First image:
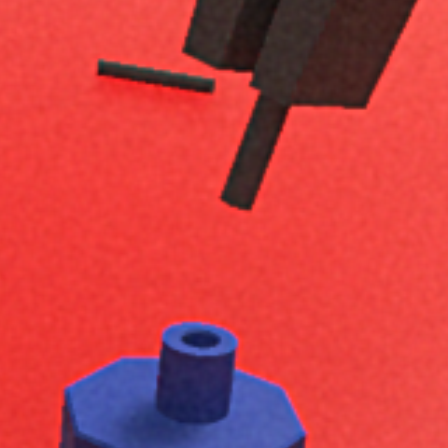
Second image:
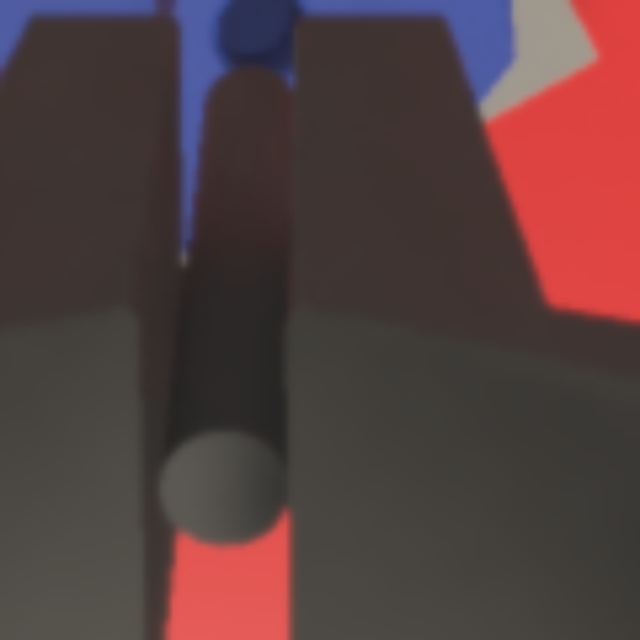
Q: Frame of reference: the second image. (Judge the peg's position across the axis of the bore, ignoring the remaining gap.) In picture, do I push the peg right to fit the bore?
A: Yes
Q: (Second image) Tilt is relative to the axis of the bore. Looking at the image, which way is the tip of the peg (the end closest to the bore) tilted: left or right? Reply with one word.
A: right
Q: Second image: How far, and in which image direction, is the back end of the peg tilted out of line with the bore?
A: 8.3° to the left
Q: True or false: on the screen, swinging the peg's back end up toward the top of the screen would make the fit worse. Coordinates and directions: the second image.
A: False
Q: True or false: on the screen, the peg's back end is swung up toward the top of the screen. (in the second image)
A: False
